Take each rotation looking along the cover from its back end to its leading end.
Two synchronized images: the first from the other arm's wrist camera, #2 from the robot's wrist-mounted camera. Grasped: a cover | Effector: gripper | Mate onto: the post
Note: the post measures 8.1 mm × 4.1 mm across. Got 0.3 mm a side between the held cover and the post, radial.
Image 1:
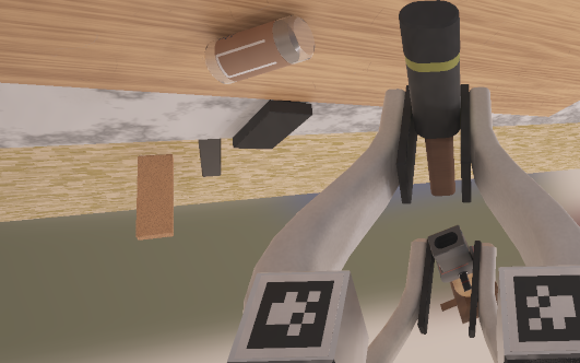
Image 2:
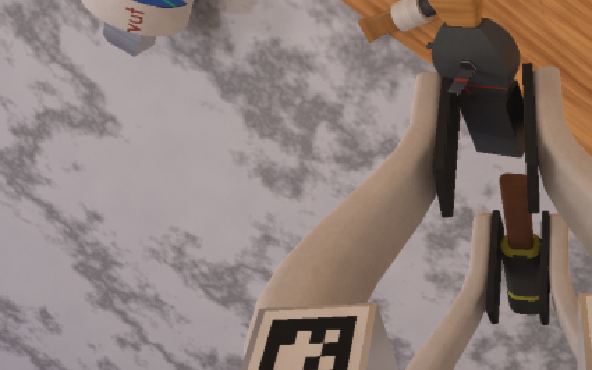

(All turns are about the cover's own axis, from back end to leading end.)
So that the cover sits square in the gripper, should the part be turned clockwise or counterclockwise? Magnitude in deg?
23 degrees counterclockwise
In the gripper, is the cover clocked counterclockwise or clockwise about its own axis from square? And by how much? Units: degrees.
23 degrees clockwise
